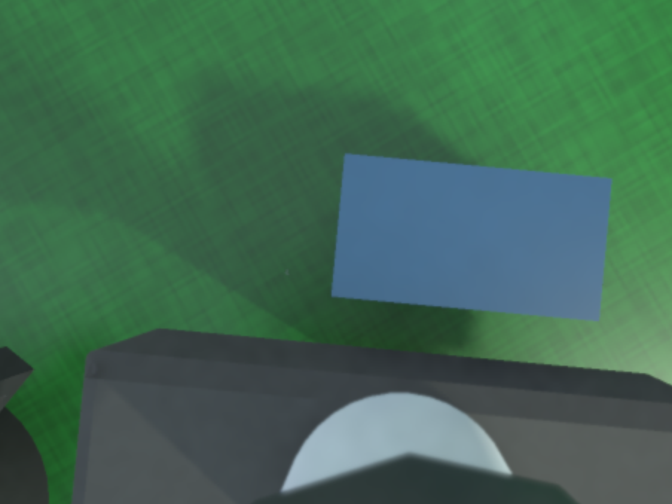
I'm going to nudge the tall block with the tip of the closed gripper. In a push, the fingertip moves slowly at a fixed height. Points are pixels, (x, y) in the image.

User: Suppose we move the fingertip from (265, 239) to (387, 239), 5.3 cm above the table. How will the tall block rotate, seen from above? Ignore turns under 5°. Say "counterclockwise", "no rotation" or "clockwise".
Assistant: no rotation
